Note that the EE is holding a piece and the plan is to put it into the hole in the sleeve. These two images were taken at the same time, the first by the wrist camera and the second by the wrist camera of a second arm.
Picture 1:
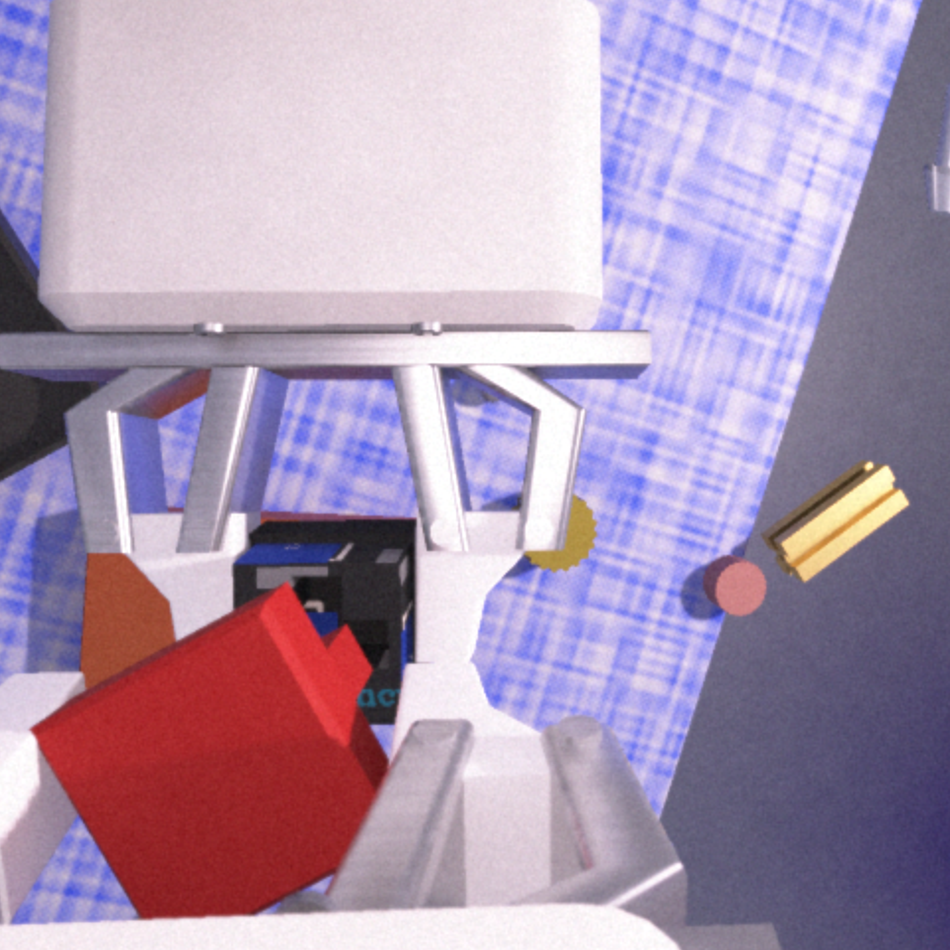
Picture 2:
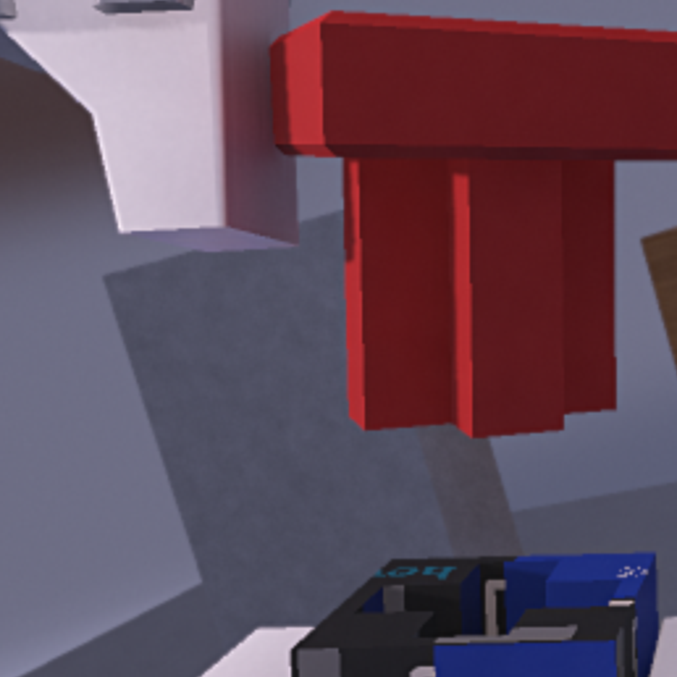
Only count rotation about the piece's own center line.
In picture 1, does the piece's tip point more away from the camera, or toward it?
away
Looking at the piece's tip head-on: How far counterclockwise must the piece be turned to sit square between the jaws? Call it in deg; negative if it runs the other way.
+28
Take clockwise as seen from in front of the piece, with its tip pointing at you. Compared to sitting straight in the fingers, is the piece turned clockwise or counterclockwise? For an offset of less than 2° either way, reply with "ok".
clockwise
